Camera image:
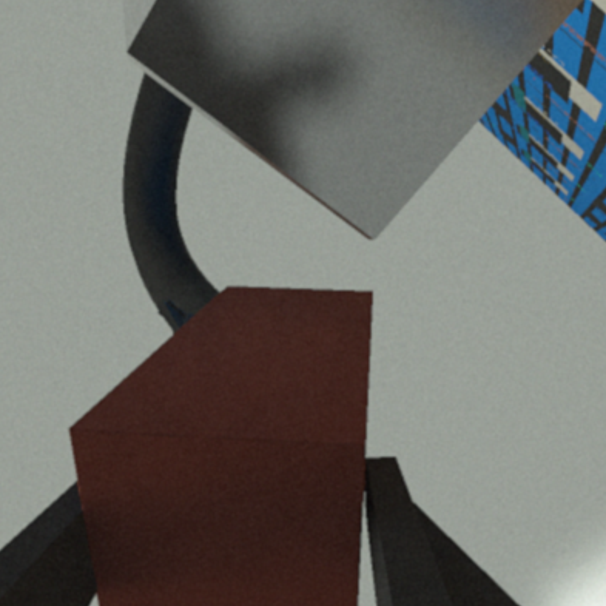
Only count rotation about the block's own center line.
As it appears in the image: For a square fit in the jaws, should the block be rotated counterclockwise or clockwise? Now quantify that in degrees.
3 deg counterclockwise

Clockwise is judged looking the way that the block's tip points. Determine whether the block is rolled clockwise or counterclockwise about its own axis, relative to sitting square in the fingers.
clockwise
